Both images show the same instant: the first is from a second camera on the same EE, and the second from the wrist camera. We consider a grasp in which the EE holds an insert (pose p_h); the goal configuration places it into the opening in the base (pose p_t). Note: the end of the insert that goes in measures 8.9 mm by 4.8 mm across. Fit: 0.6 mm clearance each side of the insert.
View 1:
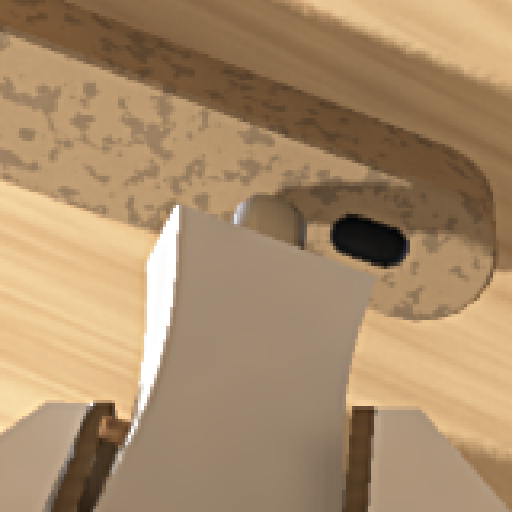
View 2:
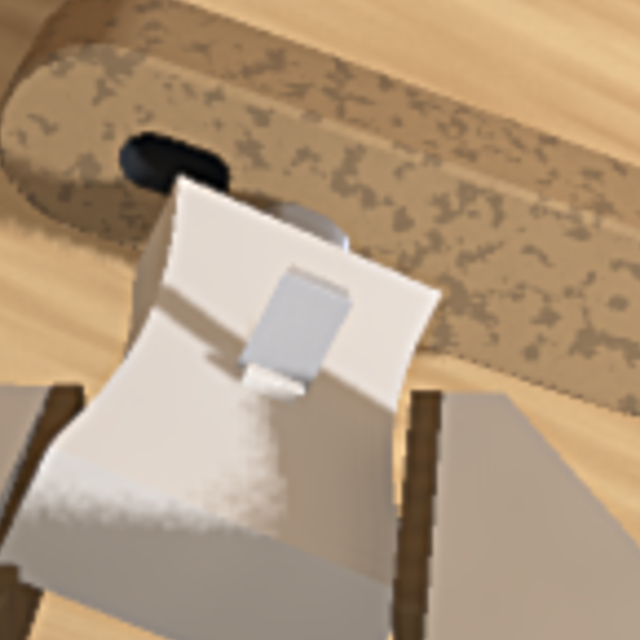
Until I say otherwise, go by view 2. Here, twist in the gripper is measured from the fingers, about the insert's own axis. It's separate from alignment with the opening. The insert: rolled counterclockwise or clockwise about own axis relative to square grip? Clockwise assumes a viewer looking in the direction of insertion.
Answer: Clockwise
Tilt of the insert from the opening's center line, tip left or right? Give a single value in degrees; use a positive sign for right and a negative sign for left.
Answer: 2.4
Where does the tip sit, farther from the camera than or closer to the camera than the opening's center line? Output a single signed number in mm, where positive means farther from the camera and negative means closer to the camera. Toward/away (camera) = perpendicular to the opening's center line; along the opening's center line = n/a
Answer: 2
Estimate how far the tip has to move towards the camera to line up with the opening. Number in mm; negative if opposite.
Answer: 2
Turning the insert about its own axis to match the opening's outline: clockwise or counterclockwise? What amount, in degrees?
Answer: 3.7 degrees counterclockwise
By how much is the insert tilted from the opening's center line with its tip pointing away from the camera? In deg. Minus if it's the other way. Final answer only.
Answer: 8.0
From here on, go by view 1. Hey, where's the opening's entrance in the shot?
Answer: (369, 241)
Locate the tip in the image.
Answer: (273, 208)
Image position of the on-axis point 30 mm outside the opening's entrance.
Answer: (356, 395)
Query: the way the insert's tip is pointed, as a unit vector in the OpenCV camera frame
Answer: [-0.01, -0.56, 0.83]
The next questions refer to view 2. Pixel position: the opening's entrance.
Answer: (174, 169)
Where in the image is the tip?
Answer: (304, 225)
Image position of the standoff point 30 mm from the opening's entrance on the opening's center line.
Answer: (101, 381)
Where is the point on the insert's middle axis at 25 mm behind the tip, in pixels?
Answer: (265, 363)
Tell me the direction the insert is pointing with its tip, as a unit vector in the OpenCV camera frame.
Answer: [-0.01, -0.30, 0.95]
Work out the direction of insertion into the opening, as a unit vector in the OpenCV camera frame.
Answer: [-0.01, -0.44, 0.90]
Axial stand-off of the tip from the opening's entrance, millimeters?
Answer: 1 mm
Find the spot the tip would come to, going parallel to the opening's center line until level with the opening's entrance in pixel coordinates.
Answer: (306, 218)
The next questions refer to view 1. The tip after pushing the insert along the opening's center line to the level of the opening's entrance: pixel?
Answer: (274, 203)
